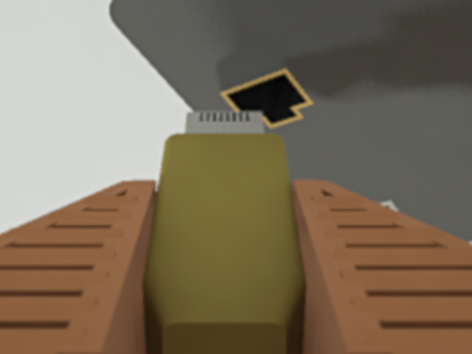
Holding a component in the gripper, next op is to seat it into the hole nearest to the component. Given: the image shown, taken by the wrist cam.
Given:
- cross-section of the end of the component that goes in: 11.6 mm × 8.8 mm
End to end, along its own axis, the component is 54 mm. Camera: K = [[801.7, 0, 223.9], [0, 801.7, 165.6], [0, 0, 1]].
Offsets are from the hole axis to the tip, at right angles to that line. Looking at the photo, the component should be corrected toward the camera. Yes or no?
No

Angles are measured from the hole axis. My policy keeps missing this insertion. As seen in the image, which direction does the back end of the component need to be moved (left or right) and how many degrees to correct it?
Left, 8 degrees

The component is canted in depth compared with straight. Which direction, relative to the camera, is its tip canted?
Away from the camera

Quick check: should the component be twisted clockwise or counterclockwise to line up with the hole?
counterclockwise

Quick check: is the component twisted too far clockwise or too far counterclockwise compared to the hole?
clockwise

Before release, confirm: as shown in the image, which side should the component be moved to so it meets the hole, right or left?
Right

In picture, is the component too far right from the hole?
No
